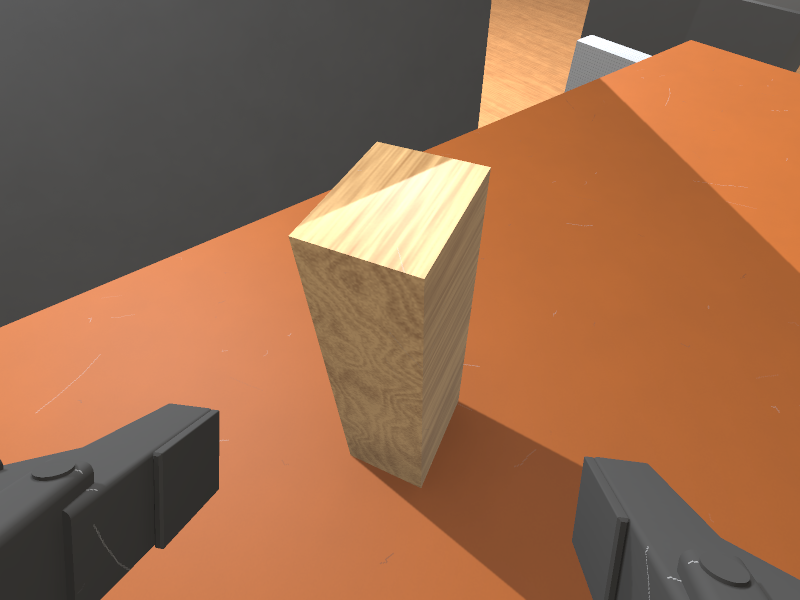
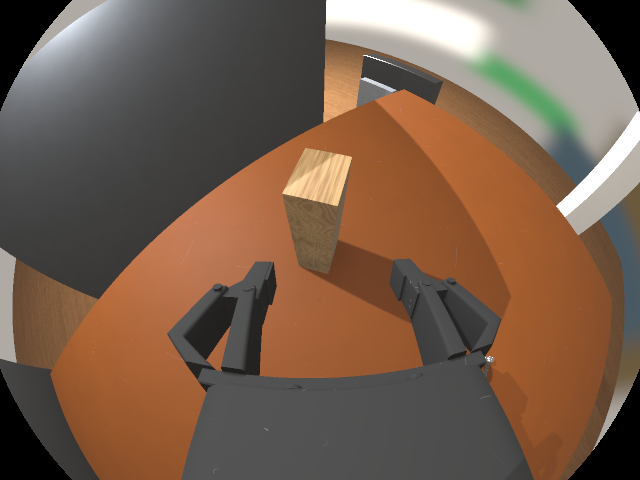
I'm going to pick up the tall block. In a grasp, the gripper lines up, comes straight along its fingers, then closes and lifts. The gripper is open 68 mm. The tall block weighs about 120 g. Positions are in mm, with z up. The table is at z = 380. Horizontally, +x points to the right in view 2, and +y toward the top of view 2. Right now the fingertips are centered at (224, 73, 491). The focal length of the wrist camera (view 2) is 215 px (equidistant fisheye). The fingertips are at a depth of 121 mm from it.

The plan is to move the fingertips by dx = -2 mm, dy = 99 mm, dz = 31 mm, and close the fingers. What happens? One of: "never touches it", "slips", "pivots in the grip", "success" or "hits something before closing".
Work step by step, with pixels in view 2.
Open fingertips: (281, 125) and (375, 126)
Their height above the table: 143 mm
Way in: clear.
Between the pads: nothing. They close 11 mm to the side of it.
Answer: never touches it

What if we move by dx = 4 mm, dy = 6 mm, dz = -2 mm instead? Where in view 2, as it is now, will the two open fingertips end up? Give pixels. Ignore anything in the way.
(283, 265) and (394, 262)

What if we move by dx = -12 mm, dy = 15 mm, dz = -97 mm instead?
(282, 288) and (348, 287)

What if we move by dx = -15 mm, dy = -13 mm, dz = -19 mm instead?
(256, 301) and (361, 300)

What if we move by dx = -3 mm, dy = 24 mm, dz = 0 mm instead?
(273, 237) and (381, 235)
